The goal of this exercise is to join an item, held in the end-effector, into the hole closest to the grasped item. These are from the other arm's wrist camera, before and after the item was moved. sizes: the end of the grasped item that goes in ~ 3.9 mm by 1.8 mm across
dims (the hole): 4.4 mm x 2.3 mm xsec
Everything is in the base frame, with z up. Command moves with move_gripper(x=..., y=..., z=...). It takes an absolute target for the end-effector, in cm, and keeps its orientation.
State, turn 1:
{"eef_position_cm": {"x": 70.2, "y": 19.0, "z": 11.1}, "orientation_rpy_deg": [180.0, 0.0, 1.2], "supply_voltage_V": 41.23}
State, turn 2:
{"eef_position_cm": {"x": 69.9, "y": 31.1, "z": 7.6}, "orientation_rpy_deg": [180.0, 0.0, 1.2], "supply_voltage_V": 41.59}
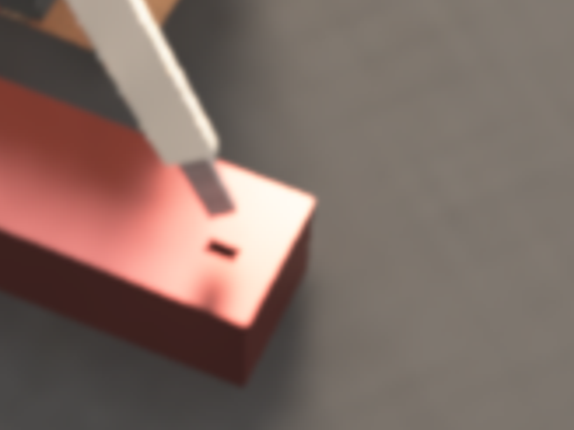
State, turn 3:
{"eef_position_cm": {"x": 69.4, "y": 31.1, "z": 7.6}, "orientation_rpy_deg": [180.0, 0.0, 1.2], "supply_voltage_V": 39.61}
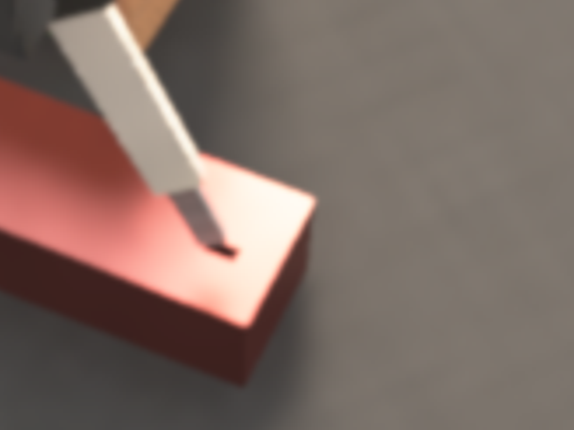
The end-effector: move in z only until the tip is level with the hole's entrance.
move_gripper(x=69.4, y=31.1, z=7.0)
